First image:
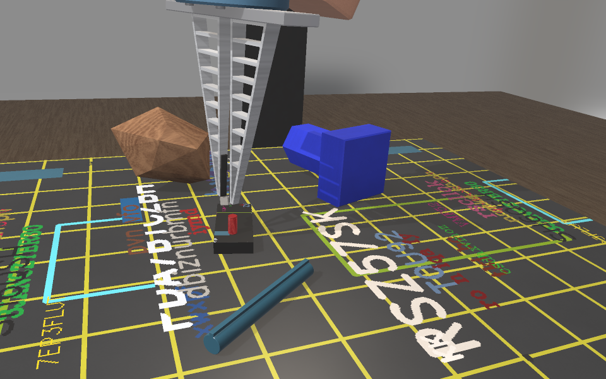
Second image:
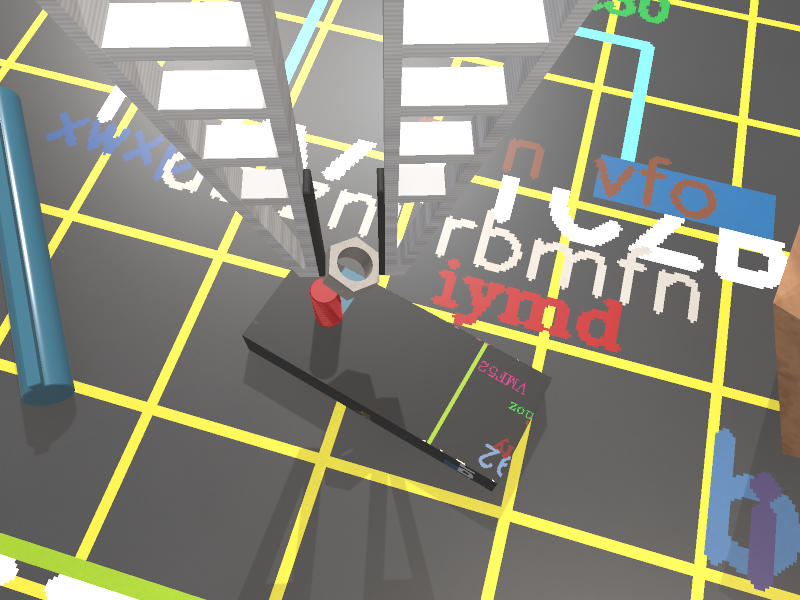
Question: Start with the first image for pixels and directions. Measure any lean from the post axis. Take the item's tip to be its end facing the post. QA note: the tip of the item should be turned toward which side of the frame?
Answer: Left
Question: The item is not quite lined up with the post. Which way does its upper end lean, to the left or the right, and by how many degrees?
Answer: To the left, 5°
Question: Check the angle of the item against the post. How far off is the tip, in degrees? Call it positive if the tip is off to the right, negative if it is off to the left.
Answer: +5°
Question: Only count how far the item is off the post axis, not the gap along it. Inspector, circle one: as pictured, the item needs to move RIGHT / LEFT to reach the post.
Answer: Right
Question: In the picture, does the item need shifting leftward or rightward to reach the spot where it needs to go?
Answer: It needs shifting rightward.
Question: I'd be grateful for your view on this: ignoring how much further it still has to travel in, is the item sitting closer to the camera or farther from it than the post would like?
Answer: farther
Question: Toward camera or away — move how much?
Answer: 4.1 mm toward the camera.
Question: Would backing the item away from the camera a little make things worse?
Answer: Yes
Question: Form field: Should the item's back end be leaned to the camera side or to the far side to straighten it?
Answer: The back end should be leaned 18° to the camera side.
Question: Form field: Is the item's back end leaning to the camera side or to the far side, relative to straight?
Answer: The back end leans 18° to the far side.
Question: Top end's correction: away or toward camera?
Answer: toward
